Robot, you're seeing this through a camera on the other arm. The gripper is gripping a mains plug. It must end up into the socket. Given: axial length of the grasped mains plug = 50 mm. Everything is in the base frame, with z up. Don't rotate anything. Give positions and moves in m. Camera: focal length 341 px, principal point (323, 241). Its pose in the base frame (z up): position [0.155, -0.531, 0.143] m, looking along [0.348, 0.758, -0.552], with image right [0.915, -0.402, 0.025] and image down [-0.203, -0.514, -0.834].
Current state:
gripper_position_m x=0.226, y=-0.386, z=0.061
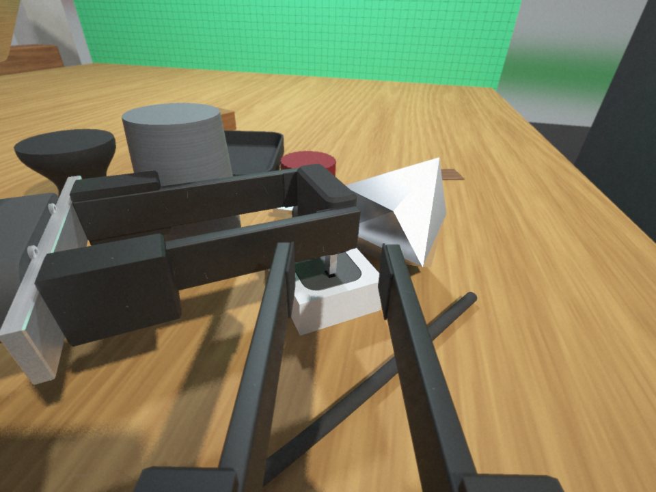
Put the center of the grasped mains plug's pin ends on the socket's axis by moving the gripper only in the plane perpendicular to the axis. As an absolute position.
x=0.226, y=-0.386, z=0.061
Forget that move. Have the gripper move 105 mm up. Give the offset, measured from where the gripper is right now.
x=0.000, y=0.000, z=0.105
